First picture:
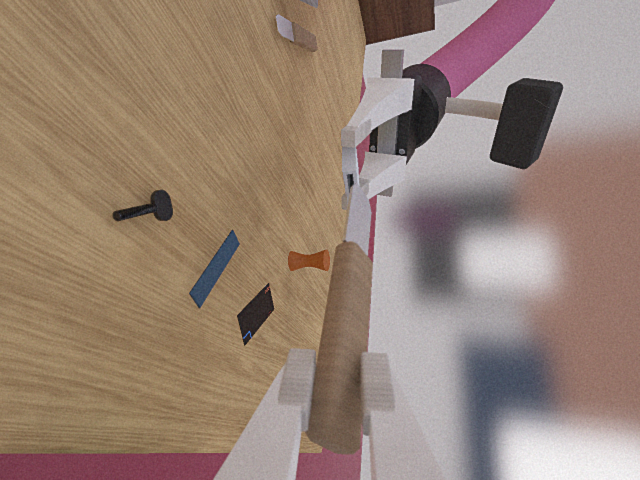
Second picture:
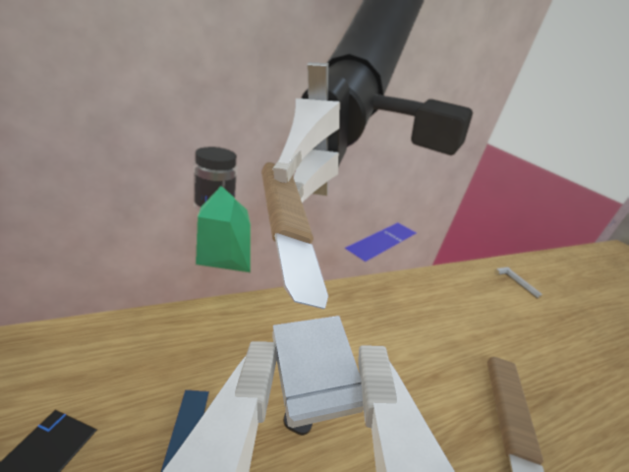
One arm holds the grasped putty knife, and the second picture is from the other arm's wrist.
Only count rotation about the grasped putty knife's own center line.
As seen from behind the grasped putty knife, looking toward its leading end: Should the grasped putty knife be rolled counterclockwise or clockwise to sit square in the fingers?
Clockwise
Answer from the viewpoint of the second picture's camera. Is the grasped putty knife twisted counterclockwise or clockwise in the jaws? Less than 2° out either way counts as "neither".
Clockwise
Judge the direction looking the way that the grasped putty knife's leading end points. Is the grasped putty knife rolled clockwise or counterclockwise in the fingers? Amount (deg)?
32° counterclockwise
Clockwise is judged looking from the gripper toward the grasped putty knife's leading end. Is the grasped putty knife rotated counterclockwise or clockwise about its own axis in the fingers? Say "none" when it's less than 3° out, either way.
Counterclockwise
